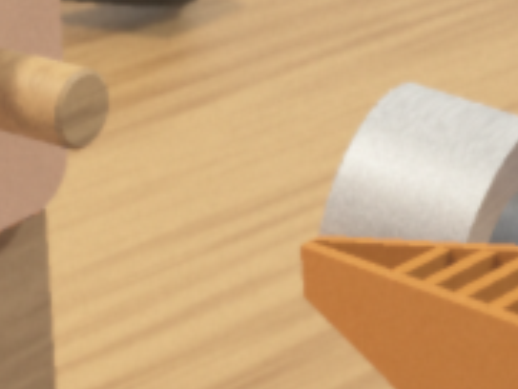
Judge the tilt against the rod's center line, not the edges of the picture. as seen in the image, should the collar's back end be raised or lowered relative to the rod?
it should be raised.
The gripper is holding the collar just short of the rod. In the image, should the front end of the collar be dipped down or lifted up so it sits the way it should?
down
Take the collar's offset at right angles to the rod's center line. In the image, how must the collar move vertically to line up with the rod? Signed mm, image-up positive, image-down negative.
+2 mm
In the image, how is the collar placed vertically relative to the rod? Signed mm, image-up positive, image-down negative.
-2 mm
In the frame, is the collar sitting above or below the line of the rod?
Below
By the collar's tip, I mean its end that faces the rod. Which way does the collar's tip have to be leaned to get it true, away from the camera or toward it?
Away
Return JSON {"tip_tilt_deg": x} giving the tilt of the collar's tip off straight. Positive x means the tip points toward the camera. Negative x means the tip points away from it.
{"tip_tilt_deg": 11}
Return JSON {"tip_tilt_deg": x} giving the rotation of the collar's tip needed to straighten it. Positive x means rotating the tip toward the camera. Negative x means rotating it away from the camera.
{"tip_tilt_deg": -11}
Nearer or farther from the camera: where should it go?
farther
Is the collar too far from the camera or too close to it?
Too close to the camera, by 1 mm.
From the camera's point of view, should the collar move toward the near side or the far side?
Toward the far side.
